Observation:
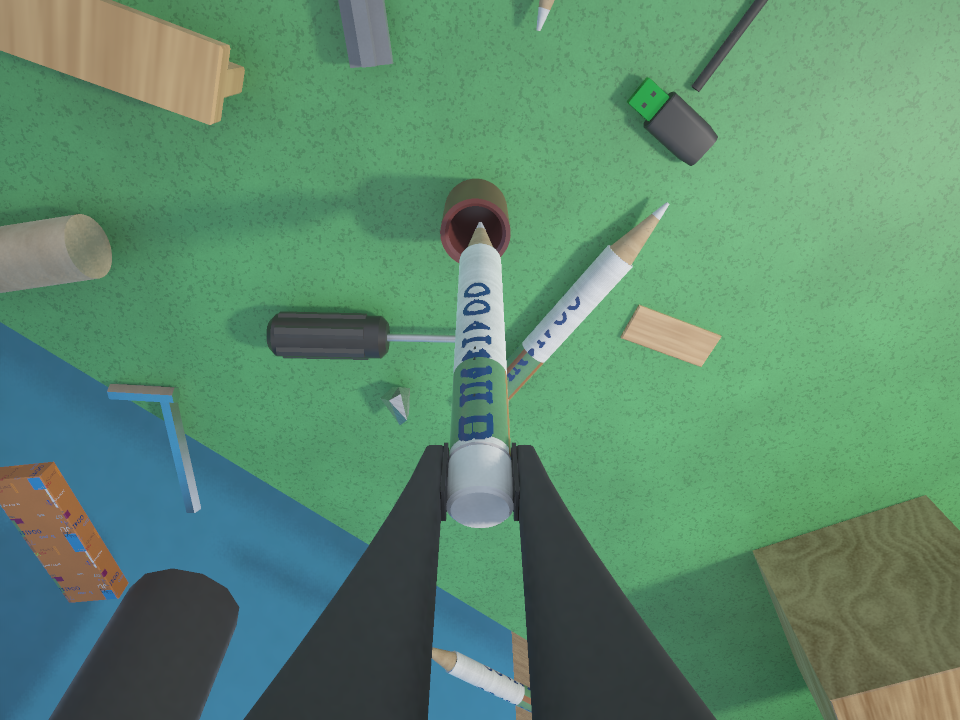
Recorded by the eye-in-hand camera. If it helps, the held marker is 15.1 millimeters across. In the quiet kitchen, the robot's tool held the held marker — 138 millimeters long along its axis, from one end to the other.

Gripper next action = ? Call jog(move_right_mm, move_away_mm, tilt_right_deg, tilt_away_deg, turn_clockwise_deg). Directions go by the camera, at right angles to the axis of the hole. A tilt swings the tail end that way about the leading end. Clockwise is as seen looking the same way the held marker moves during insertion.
jog(-1.9, 4.4, 0, -10, 0)
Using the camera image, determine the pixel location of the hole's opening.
(475, 233)
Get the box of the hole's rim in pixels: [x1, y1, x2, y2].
[448, 207, 502, 259]
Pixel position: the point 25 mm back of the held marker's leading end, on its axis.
(480, 254)
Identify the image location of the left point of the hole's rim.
(448, 233)
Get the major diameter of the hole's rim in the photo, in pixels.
54
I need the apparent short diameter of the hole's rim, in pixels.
52
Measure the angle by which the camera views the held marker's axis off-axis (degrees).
26.8
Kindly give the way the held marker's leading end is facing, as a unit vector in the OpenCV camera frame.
[0.00, -0.64, 0.77]
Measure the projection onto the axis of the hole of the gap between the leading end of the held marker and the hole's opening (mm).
0.3
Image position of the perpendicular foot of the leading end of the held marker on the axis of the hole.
(475, 234)
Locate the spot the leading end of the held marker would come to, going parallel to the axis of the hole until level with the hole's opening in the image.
(480, 223)
